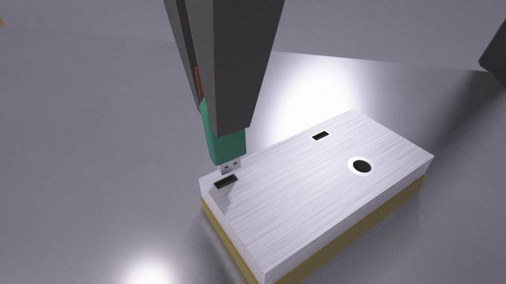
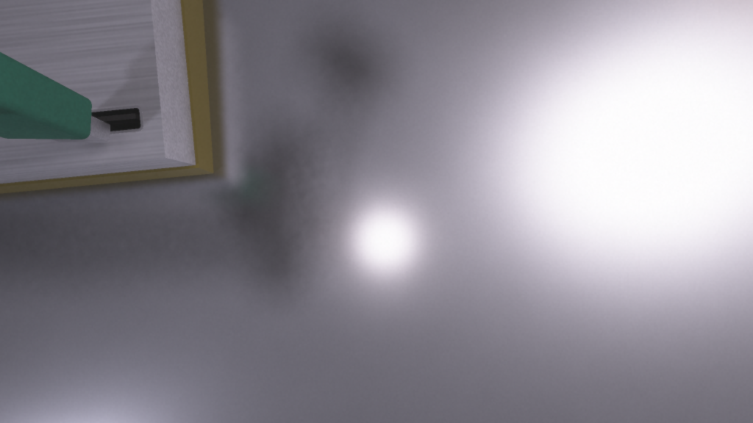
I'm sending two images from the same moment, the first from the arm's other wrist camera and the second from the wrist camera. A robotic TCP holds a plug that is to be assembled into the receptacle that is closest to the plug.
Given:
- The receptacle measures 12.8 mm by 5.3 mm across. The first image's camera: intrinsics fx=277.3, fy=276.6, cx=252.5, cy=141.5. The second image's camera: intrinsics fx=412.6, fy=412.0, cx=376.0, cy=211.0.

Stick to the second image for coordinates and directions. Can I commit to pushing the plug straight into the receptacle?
No. Tilt the plug's tail end 5 degrees down in the image and 2 degrees farther from the camera, pivoting on its tip. Twist it 5 degrees counterclockwise, as seen from its tail end. Shift the plug 5 mm up in the image and 3 mm closer to the camera. Then guide it straight in.

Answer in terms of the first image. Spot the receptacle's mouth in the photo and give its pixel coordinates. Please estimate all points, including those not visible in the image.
(226,181)

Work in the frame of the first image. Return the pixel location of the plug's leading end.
(230,168)

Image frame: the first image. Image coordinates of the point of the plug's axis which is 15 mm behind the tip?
(227,151)

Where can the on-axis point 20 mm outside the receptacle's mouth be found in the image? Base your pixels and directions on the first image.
(223,155)

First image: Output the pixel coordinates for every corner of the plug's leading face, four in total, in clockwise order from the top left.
(218,170), (237,162), (241,167), (221,175)

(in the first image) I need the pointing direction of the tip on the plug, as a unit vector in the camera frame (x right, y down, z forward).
[0.02, 0.69, 0.72]

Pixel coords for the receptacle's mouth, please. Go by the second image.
(115,120)

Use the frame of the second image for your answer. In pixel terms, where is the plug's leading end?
(85,133)

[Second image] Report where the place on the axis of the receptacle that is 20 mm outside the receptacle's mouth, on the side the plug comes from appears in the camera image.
(51,98)

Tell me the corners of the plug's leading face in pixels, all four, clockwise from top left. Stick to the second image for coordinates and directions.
(59,123), (111,124), (110,142), (58,142)

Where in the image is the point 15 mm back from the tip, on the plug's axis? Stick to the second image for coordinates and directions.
(37,114)

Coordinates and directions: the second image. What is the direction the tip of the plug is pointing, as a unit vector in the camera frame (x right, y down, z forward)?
[-0.05, 0.07, 1.00]

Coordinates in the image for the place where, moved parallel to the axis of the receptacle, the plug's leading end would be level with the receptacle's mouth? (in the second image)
(97,136)

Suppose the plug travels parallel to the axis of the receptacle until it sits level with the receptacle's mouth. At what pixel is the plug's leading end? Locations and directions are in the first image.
(230,174)
